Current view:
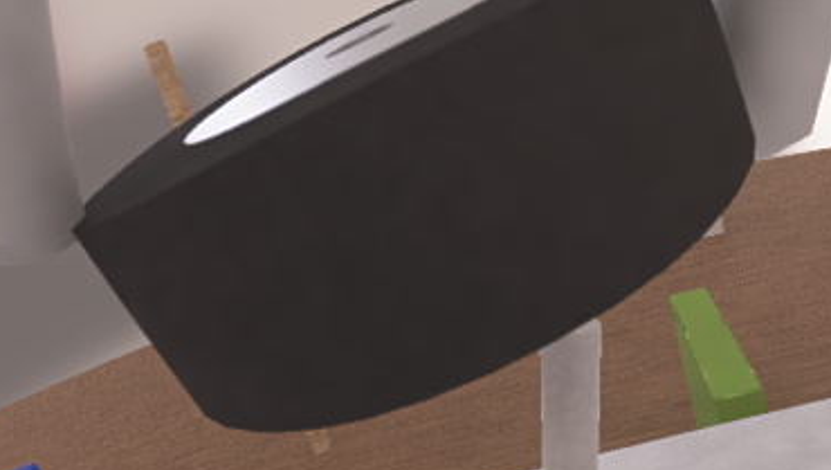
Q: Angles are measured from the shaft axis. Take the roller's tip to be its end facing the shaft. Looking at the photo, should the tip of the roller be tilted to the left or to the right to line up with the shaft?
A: To the left.
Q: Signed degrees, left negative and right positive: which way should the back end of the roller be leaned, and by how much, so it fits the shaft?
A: +22°
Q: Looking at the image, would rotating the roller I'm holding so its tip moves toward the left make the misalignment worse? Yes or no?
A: No
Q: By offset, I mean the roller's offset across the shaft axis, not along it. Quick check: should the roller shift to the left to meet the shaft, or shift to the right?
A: It should shift to the right.
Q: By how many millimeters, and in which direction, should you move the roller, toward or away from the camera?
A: 2.9 mm away from the camera
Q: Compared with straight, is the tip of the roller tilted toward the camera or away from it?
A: The tip is tilted 9° away from the camera.
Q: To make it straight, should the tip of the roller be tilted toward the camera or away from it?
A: The tip should be tilted 9° toward the camera.
